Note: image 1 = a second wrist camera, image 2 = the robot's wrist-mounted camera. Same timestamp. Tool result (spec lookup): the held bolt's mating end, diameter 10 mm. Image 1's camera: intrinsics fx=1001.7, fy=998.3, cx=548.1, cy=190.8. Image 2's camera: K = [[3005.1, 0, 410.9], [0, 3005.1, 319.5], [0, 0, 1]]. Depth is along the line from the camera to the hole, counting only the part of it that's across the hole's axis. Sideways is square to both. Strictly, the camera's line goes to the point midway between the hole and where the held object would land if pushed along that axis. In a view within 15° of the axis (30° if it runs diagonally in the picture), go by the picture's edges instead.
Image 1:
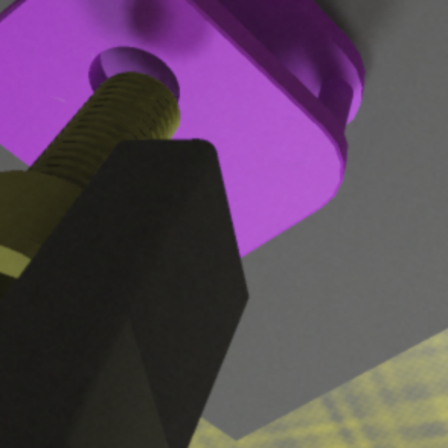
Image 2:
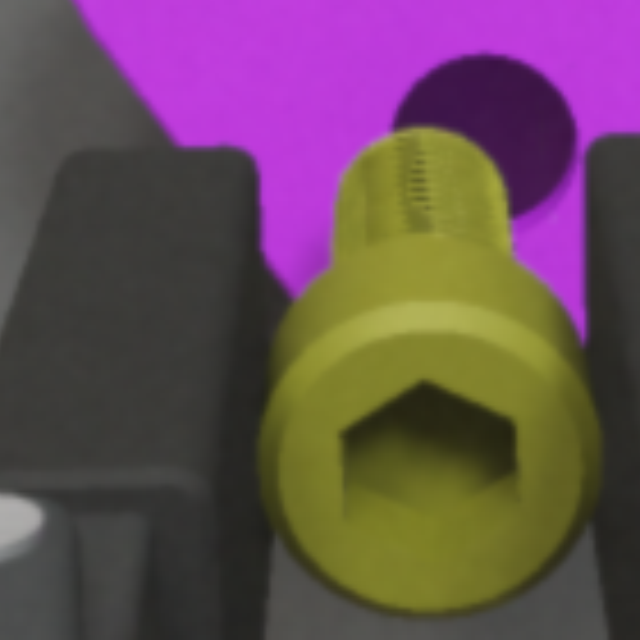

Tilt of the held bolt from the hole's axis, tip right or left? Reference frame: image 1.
Right
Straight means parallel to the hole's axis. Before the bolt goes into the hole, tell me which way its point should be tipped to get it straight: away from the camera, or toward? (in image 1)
Toward
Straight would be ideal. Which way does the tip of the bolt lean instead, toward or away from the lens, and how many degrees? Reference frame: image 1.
Away from the lens, 5°
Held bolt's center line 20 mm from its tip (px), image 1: (72, 196)
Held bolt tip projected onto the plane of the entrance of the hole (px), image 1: (159, 71)
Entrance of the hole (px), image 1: (134, 84)
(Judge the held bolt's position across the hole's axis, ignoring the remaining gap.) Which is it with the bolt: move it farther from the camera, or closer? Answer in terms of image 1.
Move it farther from the camera, 4 mm.
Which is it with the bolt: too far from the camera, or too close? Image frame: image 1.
Too close to the camera, 4 mm.
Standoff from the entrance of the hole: 0.008 m
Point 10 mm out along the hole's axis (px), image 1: (108, 129)
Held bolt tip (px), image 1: (139, 107)
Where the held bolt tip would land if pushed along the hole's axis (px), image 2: (423, 180)
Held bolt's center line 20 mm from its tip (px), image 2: (426, 333)
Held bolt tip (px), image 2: (422, 209)
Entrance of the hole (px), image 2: (483, 147)
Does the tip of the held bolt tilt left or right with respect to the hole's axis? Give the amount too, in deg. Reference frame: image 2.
1 degree left
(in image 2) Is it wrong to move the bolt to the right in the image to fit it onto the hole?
No
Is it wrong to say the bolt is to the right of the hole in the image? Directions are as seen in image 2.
Yes
